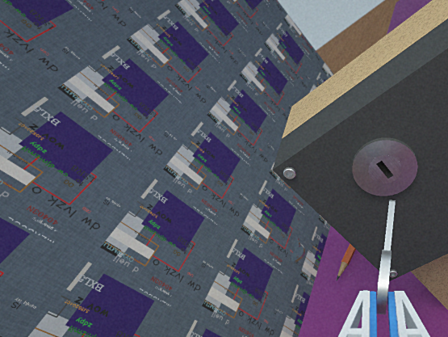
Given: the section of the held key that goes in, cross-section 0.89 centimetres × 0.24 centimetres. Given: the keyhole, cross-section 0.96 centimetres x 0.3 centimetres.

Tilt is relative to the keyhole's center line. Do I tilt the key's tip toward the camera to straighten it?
No.

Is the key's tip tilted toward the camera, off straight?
Yes.

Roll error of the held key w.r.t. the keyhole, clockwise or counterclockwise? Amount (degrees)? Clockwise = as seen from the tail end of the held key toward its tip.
clockwise, 35.7 degrees

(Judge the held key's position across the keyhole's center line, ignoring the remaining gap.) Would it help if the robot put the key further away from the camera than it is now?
No

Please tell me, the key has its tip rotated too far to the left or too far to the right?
Too far to the right.

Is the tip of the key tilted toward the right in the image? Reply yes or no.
yes

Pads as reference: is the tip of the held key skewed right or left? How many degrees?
right, 6.2 degrees

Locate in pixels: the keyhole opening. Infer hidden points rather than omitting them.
(384, 169)

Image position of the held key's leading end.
(392, 202)

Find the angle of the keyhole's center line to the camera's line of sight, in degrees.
33.0 degrees

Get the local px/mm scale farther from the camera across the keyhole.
1.9

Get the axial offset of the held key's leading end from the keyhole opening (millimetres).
19.6 mm

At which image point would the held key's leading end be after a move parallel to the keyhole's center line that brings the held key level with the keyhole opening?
(389, 175)
